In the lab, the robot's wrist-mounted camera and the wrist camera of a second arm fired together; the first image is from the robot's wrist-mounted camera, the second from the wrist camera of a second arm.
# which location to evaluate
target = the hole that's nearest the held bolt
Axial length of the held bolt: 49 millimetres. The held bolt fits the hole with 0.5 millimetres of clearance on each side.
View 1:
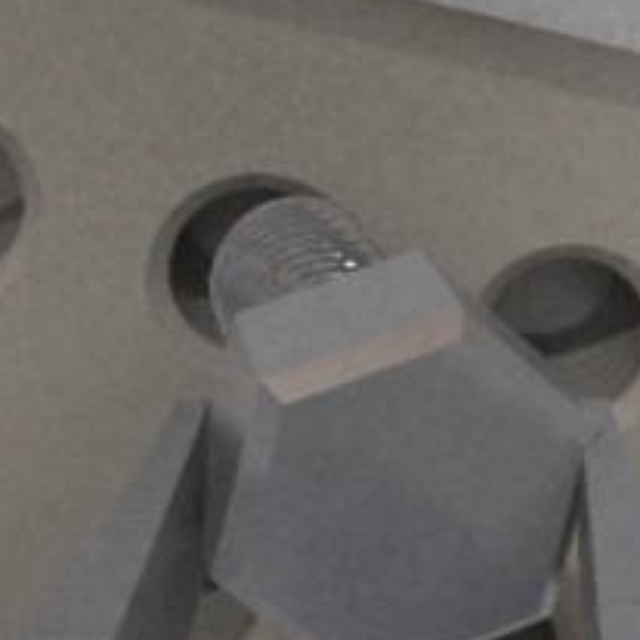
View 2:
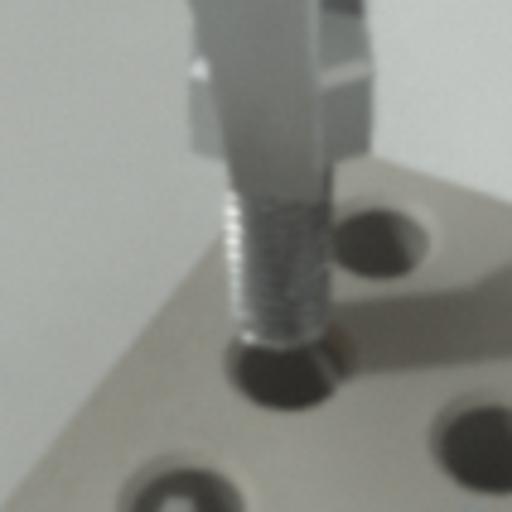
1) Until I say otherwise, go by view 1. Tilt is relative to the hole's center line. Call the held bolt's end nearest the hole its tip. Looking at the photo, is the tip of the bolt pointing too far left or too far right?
It's pointing too far left.

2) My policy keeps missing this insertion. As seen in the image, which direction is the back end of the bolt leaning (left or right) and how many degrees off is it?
Right, 10 degrees

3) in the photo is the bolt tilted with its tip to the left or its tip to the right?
left

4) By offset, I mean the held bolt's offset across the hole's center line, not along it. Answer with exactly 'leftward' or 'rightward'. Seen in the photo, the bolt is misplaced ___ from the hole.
rightward

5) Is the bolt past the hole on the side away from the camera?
No

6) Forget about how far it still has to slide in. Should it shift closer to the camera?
No
